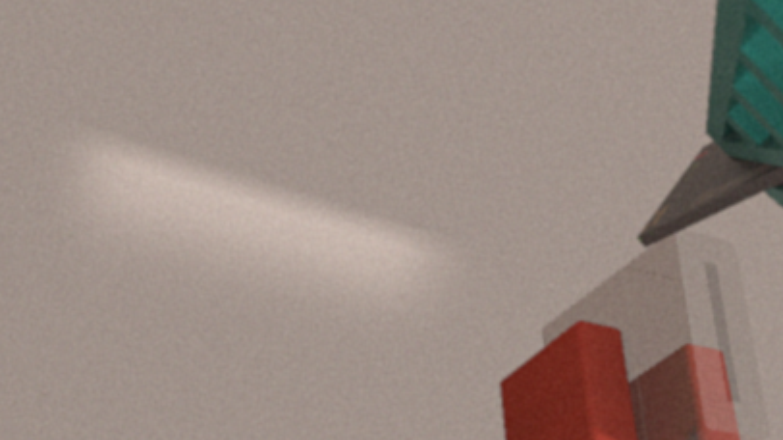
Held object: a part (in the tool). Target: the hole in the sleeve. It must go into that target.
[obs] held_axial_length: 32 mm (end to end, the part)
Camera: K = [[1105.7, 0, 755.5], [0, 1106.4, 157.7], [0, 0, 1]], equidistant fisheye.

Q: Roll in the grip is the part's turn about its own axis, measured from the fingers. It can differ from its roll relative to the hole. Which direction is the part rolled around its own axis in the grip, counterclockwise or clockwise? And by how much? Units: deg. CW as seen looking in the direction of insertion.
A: 0°

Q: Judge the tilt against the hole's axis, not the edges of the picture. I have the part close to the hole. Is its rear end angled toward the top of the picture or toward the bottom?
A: Bottom

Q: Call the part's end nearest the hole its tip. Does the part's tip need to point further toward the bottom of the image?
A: Yes

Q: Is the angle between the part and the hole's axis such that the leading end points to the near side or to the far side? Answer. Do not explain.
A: Far side

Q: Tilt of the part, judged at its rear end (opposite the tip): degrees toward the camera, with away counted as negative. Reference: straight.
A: 6°

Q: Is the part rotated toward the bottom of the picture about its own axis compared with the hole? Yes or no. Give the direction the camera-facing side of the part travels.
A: No

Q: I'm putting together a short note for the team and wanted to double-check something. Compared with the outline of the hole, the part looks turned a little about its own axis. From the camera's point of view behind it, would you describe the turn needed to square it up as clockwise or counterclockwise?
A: Counterclockwise

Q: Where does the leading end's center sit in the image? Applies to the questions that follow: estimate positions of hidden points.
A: [674, 195]

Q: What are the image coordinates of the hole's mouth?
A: [721, 330]

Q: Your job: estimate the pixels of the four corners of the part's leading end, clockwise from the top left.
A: [701, 147], [709, 156], [644, 248], [635, 238]

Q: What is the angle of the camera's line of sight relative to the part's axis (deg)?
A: 45

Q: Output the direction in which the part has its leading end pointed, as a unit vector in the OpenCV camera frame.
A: [-0.68, 0.35, 0.65]

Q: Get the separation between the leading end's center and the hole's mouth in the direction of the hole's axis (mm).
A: 4.4

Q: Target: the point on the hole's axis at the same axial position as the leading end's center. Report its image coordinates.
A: [739, 318]

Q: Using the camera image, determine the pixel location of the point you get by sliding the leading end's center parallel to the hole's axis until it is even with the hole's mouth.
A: [657, 208]
